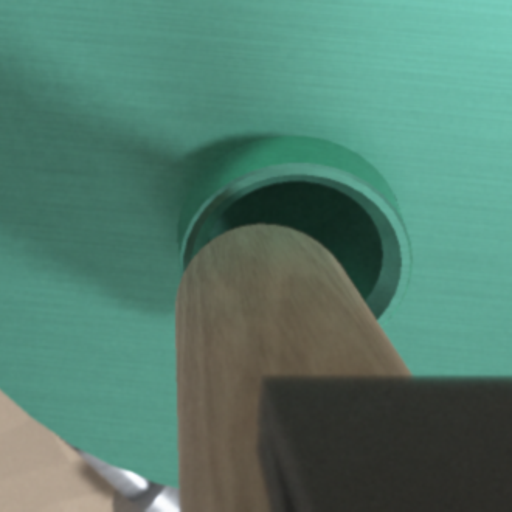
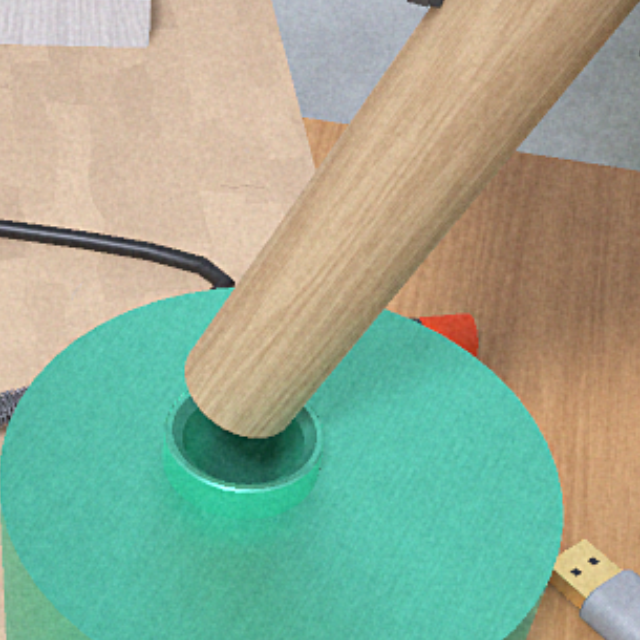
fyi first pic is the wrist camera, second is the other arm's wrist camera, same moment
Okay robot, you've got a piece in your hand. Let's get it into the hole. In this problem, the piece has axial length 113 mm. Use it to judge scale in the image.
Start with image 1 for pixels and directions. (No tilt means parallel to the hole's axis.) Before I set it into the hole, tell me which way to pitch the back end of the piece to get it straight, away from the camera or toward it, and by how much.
Away from the camera by 22°
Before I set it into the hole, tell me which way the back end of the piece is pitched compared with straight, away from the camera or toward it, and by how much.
Toward the camera by 22°
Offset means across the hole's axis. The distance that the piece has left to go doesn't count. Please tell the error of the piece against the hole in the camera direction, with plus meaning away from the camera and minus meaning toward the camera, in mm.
+2.8 mm
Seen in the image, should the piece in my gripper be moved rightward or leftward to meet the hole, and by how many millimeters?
Rightward, 5.0 mm
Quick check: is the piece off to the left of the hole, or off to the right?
It's off to the left.
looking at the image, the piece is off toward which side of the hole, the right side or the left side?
the left side
